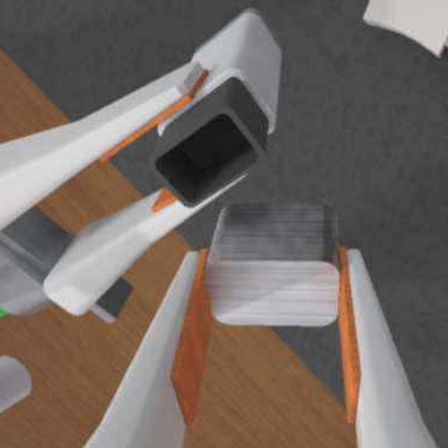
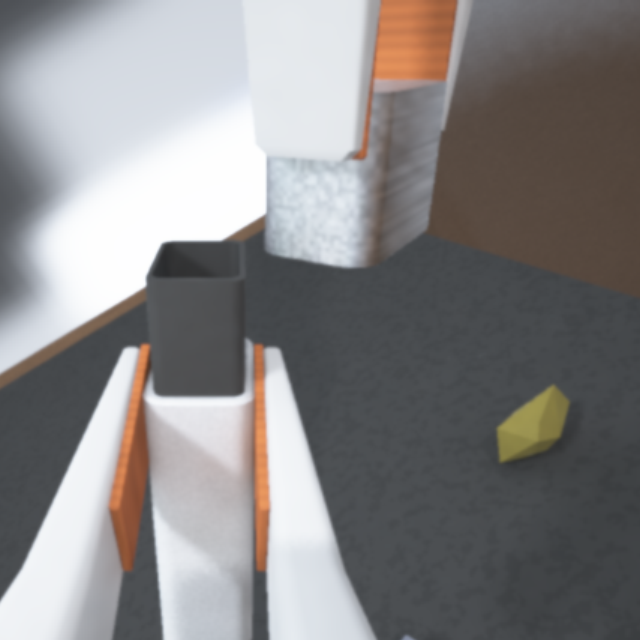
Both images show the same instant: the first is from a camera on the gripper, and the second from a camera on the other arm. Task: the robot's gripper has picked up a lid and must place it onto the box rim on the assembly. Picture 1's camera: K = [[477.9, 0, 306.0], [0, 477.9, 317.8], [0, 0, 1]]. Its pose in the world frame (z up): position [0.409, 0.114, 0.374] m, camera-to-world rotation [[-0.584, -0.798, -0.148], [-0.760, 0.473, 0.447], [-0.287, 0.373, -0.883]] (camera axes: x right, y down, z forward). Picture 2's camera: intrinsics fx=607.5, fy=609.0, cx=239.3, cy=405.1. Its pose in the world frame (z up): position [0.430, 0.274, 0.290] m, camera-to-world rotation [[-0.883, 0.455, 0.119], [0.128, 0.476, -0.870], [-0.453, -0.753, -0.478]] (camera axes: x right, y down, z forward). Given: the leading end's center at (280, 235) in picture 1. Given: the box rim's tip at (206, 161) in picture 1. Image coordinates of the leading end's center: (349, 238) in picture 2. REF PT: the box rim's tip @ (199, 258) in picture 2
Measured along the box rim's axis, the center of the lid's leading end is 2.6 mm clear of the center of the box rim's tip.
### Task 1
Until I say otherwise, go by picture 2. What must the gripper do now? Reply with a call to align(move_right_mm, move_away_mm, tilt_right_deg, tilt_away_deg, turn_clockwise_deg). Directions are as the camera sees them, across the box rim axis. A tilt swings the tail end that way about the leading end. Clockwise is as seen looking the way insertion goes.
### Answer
align(-26.7, -5.0, 1, 2, -33)
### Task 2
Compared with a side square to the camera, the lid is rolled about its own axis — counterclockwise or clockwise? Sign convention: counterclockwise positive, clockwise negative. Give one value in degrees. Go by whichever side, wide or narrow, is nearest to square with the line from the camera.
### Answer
-23
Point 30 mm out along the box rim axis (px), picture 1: (186, 228)
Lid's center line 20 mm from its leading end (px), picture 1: (274, 282)
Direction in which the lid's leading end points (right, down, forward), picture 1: [0.03, -0.70, 0.71]
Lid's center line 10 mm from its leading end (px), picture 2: (353, 180)
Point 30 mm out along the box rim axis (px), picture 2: (192, 63)
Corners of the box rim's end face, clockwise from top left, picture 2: (161, 239), (244, 239), (245, 281), (142, 281)
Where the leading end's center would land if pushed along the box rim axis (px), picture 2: (348, 253)
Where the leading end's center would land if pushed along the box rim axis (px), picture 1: (280, 230)
